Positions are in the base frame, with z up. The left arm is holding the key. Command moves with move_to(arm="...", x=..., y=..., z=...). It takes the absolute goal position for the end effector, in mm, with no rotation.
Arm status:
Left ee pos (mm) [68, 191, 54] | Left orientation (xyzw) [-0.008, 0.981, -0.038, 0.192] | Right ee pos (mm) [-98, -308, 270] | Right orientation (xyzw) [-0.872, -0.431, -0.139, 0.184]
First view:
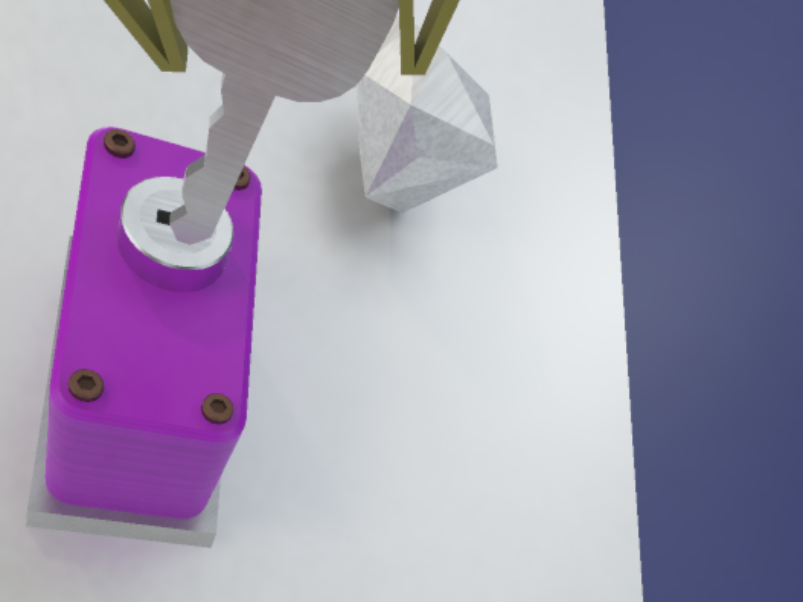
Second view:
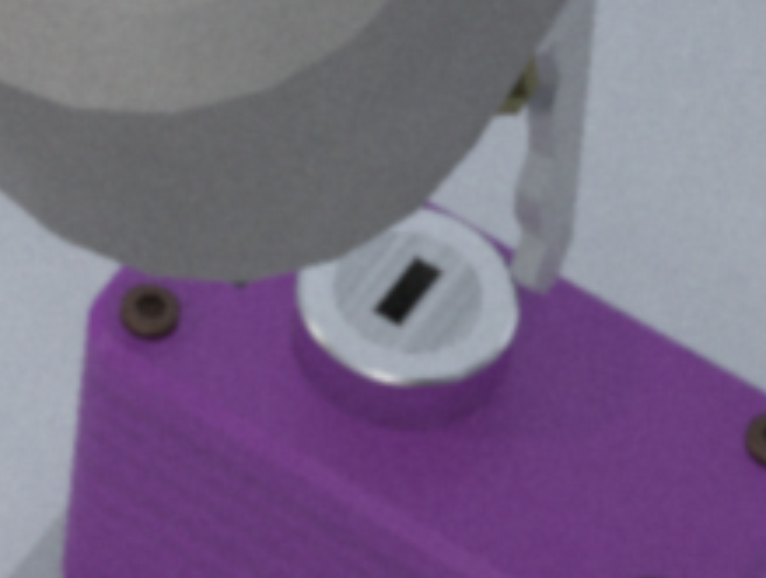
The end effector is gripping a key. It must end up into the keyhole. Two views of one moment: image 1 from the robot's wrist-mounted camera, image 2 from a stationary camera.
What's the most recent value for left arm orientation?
[-0.008, 0.981, -0.038, 0.192]
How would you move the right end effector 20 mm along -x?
move_to(arm="right", x=-118, y=-308, z=270)
